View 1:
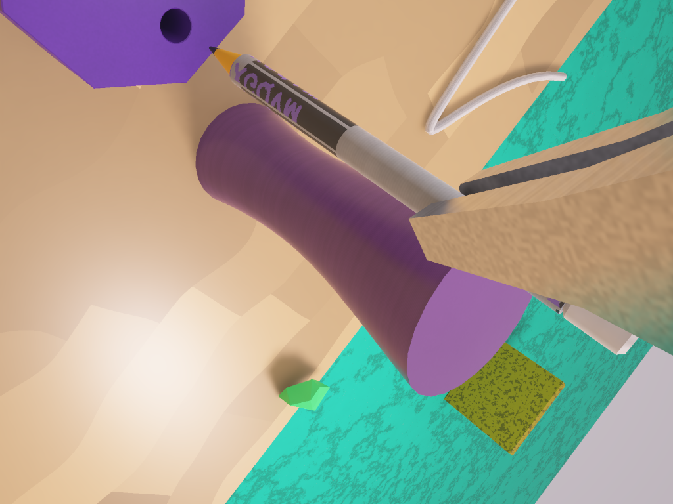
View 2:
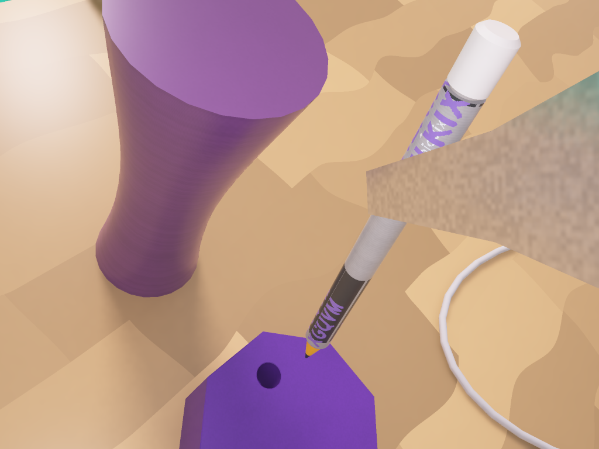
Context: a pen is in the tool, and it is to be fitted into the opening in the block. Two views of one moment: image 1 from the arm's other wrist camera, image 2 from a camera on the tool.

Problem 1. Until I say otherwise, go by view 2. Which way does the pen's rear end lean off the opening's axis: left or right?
Left
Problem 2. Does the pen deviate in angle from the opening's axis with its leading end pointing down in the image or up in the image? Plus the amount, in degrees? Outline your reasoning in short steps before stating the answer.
Leading end at (306, 357)
50 mm back along its center line: (356, 272)
If it were straight, that would be at (382, 305)
The difference has a component of 30.8 px up in the image
At about 3.51 px/mm, that's 30.8 / 3.51 = 8.8 mm
Its rear end leans asin(8.8 / 50) = 10° that way, so its leading end points down in the image
Answer: Down, 10°
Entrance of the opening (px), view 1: (176, 26)
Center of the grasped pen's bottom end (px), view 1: (210, 47)
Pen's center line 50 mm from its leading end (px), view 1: (342, 138)
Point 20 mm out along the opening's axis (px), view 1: (208, 41)
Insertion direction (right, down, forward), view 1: [-0.63, -0.46, 0.63]
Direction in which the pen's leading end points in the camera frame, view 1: [-0.69, -0.57, 0.45]
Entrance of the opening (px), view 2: (269, 375)
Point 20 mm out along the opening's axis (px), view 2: (288, 361)
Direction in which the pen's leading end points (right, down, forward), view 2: [-0.26, 0.64, 0.72]
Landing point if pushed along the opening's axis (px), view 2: (277, 376)
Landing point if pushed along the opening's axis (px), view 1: (164, 26)
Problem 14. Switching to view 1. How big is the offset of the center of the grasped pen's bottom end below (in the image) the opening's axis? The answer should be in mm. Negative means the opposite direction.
1.4
